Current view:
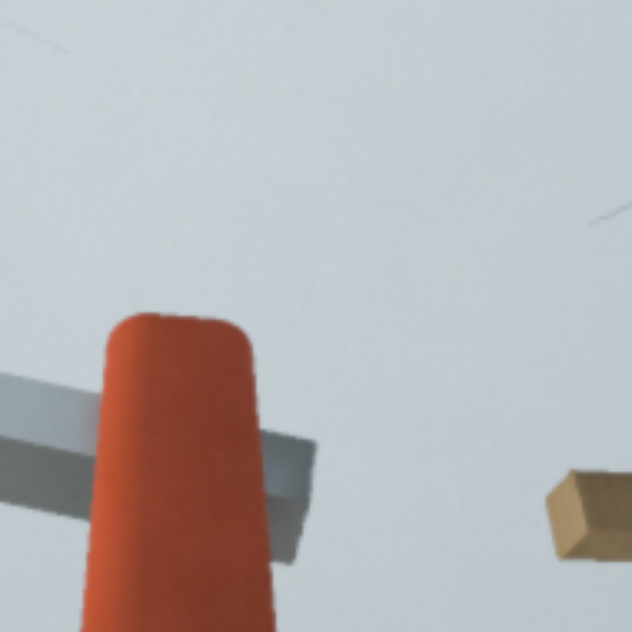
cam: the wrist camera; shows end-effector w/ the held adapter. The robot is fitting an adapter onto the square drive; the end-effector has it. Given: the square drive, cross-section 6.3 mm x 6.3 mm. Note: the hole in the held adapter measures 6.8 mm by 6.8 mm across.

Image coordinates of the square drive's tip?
(565, 514)
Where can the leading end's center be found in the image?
(302, 503)
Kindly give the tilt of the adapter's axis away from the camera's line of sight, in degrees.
83 deg
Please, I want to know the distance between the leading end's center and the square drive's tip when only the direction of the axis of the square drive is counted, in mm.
23 mm
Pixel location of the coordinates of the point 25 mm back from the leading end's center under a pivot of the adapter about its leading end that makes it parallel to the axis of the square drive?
(31, 490)
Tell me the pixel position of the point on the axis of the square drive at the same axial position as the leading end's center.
(325, 503)
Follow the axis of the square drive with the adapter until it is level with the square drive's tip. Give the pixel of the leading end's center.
(532, 513)
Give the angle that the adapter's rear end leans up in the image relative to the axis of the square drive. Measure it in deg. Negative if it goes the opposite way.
10
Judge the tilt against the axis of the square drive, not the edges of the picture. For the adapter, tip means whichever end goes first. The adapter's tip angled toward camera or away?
toward
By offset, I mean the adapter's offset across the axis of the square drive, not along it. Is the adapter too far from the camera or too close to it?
Too far from the camera, by 7 mm.
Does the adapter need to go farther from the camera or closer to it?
Closer to the camera, by 7 mm.
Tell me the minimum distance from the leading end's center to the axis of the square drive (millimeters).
7 mm
